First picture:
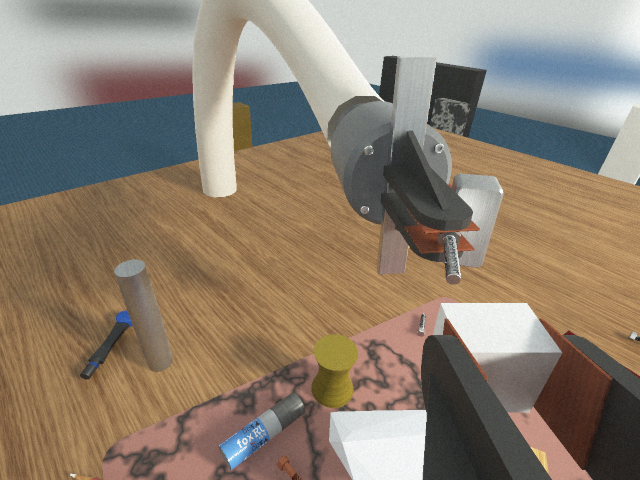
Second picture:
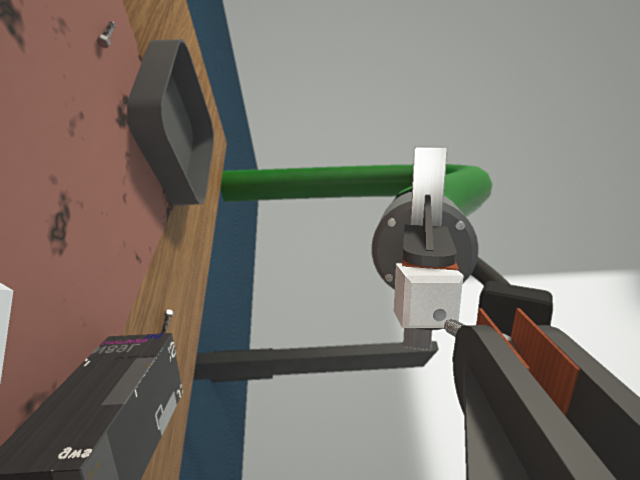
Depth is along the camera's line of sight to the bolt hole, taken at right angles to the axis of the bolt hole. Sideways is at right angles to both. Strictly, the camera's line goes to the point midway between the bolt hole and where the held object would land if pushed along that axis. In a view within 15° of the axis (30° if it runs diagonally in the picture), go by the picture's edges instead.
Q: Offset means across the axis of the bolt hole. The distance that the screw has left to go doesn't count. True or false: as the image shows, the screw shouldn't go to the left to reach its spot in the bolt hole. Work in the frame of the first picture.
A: False

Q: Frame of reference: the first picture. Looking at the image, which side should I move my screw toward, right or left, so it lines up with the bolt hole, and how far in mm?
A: Left, 4 mm

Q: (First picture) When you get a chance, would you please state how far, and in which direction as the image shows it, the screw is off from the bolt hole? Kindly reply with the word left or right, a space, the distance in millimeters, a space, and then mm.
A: right 4 mm

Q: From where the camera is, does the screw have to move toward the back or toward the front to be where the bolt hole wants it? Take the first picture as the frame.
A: front

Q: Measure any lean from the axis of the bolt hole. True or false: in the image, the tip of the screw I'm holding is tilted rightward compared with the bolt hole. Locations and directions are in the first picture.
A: False

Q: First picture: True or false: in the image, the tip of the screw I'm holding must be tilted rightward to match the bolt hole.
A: True
